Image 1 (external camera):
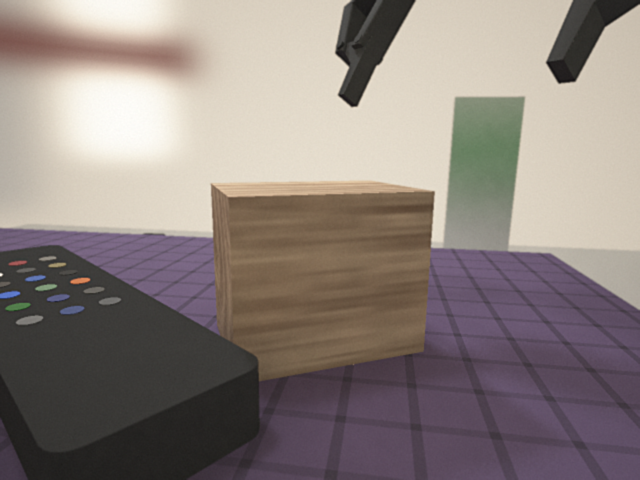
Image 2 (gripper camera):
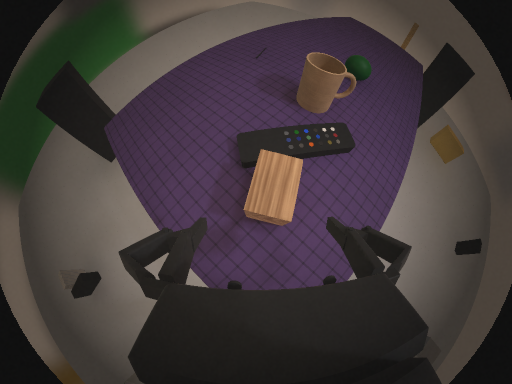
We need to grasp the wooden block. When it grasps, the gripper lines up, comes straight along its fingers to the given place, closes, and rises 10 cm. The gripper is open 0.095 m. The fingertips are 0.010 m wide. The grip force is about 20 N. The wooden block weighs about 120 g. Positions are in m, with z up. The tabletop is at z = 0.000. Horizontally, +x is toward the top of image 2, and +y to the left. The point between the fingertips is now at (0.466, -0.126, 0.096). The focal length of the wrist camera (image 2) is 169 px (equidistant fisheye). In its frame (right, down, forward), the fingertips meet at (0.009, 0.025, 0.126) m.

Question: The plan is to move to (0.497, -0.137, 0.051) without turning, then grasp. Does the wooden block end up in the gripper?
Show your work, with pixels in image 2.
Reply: Open fingertips: (230, 197) and (317, 197)
Their height above the table: 0.051 m
Way in: clear.
The fingers overlap it by 0.013 m from their tips.
Width at the pads: 0.052 m
Once gripped, the pads press on it about 10° from head-on.
Weight: about 120 g
Center of mass: (272, 190)
The pads can hold that.
Answer: Yes.

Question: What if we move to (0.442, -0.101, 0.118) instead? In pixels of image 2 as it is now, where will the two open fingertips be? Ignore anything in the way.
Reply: (164, 253) and (306, 257)

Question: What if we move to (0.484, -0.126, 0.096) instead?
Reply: (208, 200) and (325, 200)

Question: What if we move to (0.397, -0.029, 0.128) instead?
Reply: (94, 289) and (191, 323)

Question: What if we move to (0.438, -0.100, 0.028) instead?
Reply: (201, 250) and (283, 252)

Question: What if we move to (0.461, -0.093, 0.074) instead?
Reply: (180, 229) and (283, 231)

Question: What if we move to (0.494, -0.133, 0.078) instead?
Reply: (221, 194) and (323, 194)

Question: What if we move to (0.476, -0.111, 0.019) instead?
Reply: (213, 219) and (290, 220)

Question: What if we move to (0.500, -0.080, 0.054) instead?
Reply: (180, 193) and (266, 194)
